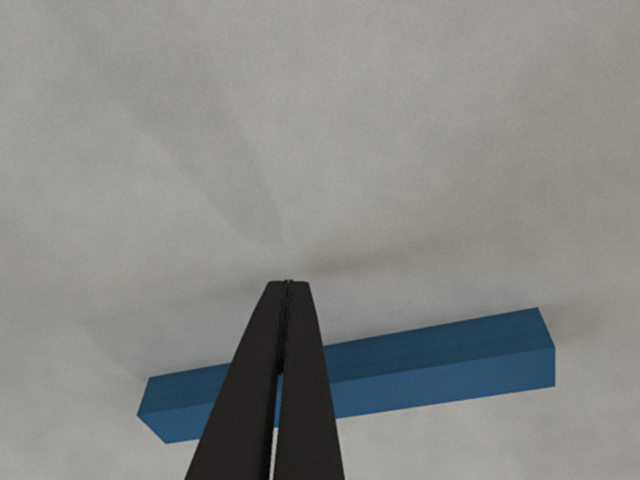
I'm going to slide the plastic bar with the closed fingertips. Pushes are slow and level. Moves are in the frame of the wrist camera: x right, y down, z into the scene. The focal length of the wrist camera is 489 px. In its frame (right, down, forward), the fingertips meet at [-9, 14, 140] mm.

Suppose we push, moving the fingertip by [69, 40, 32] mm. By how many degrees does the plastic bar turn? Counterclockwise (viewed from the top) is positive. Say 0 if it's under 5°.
-26

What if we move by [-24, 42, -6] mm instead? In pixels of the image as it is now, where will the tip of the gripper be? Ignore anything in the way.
[201, 443]
